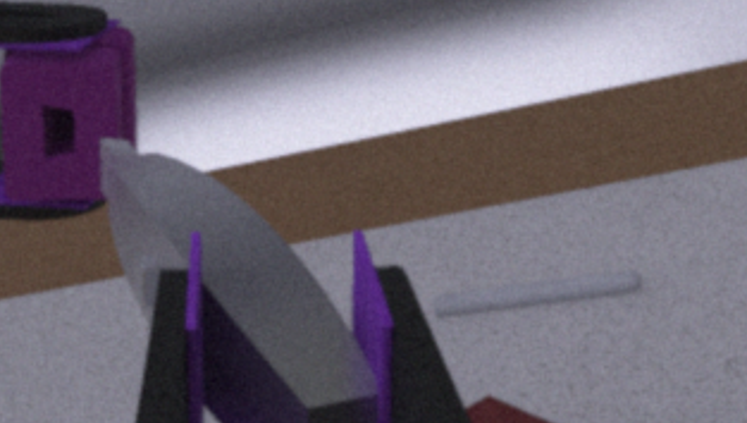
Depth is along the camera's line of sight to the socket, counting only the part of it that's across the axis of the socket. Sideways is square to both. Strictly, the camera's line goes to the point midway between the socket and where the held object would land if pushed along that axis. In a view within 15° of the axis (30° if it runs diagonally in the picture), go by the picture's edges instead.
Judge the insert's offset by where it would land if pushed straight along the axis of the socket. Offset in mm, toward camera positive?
4.8 mm
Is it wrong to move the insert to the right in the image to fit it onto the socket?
Yes
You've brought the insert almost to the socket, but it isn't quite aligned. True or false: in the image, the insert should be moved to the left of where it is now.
True
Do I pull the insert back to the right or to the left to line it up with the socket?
left
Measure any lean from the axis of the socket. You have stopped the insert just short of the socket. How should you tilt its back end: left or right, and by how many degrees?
Left, 18°
